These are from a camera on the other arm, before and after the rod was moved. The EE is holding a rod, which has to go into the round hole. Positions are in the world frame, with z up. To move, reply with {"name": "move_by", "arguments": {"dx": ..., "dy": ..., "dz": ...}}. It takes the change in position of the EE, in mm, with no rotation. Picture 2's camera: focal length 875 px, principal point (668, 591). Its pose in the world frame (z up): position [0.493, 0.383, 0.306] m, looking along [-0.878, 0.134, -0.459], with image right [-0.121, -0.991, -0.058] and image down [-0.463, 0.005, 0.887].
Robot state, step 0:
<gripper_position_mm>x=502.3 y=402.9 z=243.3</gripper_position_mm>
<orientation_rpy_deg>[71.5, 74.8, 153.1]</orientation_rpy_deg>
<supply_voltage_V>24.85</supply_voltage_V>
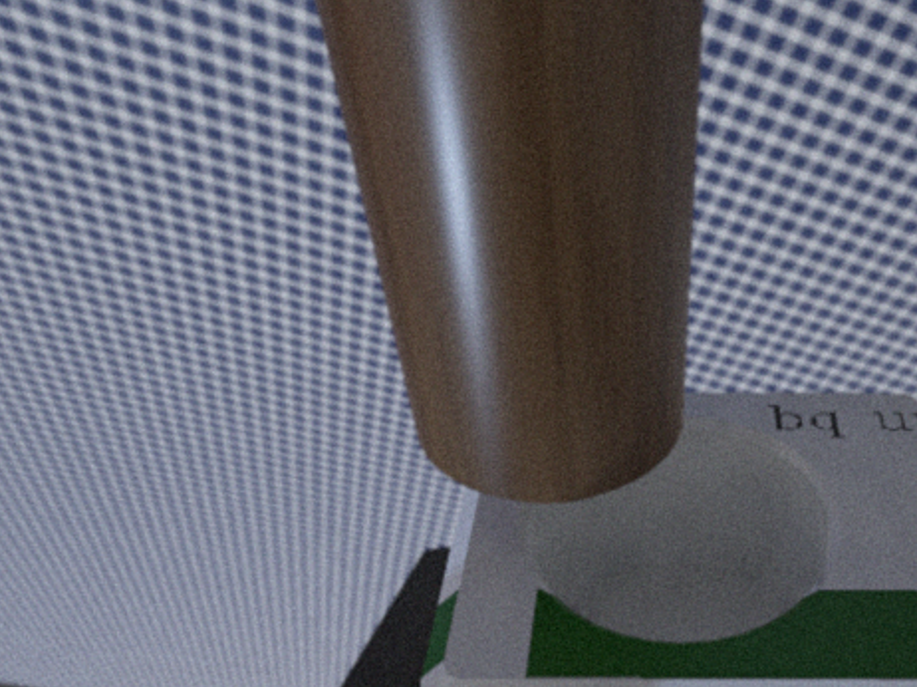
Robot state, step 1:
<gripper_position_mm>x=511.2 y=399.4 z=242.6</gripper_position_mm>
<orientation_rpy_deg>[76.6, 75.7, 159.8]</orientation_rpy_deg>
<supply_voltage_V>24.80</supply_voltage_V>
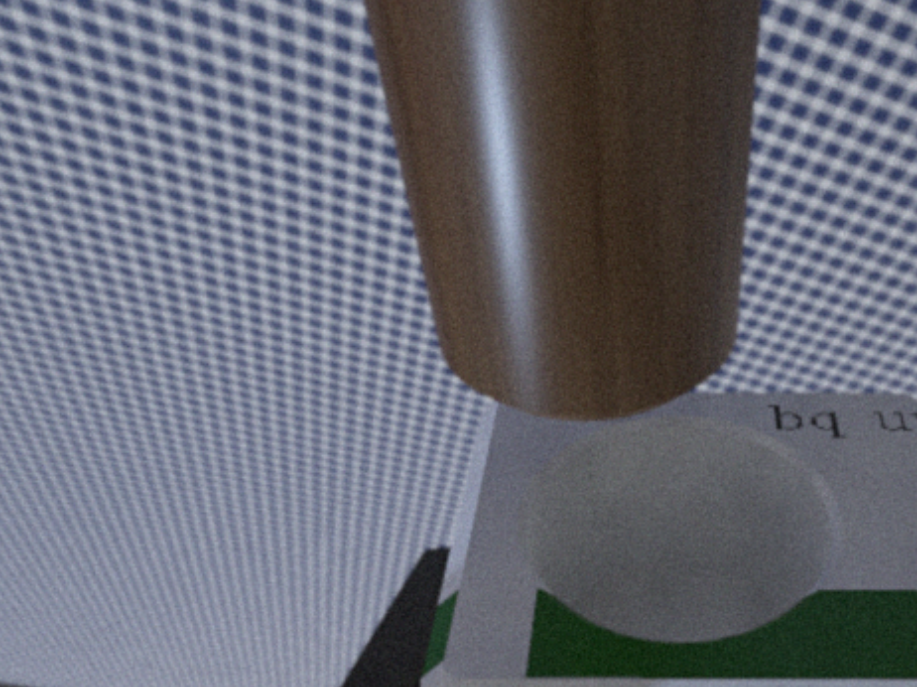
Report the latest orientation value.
[76.6, 75.7, 159.8]
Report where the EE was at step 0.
x=502.3 y=402.9 z=243.3
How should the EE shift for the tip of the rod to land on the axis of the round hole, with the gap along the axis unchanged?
{"name": "move_by", "arguments": {"dx": -0.9, "dy": -6.9, "dz": -0.5}}
